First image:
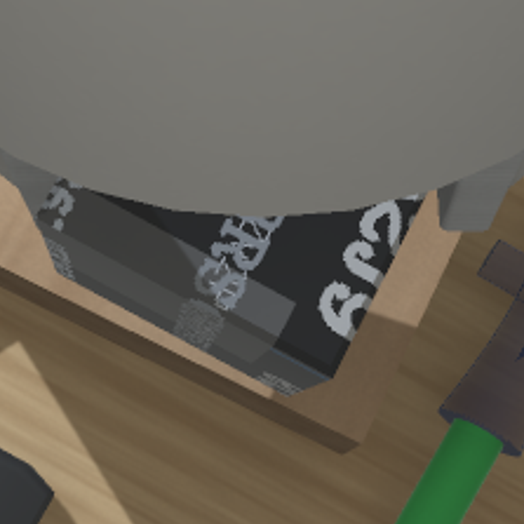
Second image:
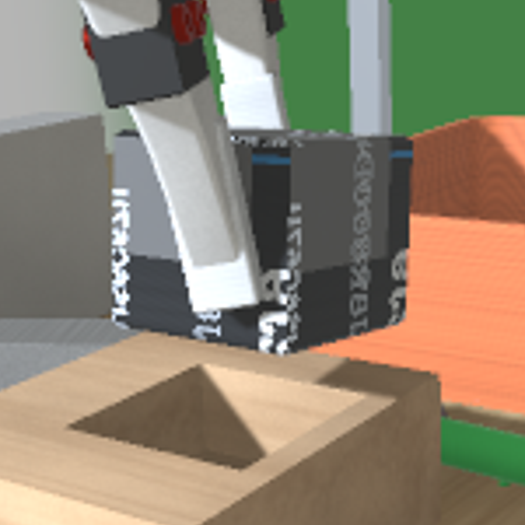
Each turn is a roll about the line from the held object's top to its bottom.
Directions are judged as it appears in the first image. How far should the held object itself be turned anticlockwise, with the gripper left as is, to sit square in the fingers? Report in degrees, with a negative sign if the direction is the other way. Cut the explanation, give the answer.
+28
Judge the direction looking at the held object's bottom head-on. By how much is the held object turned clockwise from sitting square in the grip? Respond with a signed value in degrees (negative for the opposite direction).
-28
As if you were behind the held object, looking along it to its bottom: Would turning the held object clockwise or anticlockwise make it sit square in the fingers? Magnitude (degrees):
28° anticlockwise
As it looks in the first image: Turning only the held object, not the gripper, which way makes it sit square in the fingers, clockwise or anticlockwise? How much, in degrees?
28° anticlockwise
